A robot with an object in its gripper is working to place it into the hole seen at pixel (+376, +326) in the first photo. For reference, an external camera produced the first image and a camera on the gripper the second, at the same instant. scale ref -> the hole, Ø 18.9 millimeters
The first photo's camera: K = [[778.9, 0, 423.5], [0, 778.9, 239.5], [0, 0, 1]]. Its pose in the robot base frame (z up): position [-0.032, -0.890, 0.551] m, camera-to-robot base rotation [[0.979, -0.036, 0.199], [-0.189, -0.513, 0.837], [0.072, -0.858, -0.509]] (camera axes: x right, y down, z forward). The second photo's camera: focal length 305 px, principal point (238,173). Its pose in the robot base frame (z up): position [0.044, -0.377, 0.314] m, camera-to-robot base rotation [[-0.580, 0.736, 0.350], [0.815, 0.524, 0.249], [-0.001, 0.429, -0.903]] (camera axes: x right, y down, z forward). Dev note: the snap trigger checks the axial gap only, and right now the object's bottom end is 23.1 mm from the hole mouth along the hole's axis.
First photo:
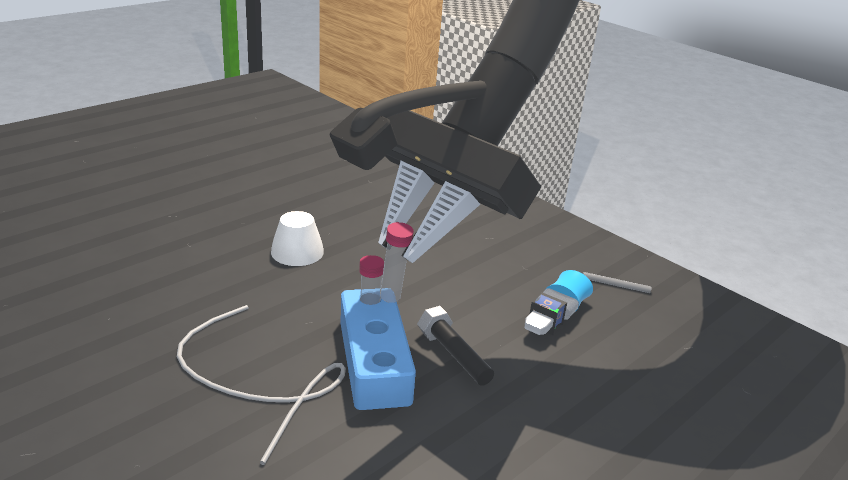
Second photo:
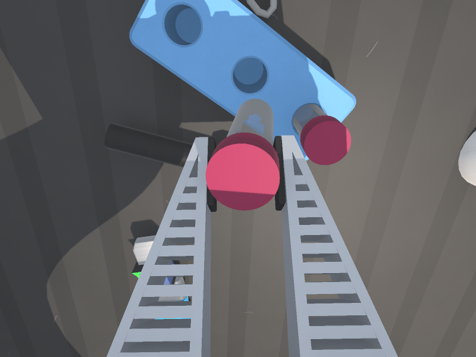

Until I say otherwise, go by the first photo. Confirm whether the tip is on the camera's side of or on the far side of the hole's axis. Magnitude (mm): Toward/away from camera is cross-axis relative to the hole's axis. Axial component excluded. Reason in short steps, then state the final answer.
Tip at (390,296), hole at (376,326)
Gap along the axis ≈ 23.1 mm
Pushed straight in, it lands at (388,318)
Its miss has a component of 9.0 px away from the camera
Scale that way ≈ 0.69 px/mm
Offset = 9.0 / 0.69 = 13.0 mm
=> 13.0 mm to the far side

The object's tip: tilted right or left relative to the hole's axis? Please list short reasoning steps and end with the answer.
Tip at (390,296)
50 mm back along its center line: (397,249)
If it were straight, that would be at (393,247)
The difference has a component of 4.4 px right
At about 1.21 px/mm, that's 4.4 / 1.21 = 3.6 mm
Its tail end leans asin(3.6 / 50) = 4° that way, so its tip points left
=> Left

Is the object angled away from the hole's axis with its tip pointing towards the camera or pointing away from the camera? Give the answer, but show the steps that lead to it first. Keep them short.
If it were straight, the object would be seen about 55° from end-on
It's seen about 51° from end-on
Its tail end leans 55 - 51 = 4° towards the camera, so its tip points away from the camera
=> Away

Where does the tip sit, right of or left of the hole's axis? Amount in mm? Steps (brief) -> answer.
Tip at (390,296), hole at (376,326)
Gap along the axis ≈ 23.1 mm
Pushed straight in, it lands at (388,318)
Its miss has a component of 11.4 px right
Scale that way ≈ 1.15 px/mm
Offset = 11.4 / 1.15 = 9.9 mm
=> 9.9 mm right
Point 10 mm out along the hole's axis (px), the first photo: (377,317)
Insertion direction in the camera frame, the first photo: [-0.07, 0.86, 0.51]
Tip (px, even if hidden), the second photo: (255,116)
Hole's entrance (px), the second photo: (250,76)
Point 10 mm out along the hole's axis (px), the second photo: (250,78)
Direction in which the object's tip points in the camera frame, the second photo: [0.10, -0.43, 0.90]
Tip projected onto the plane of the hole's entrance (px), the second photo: (253,105)
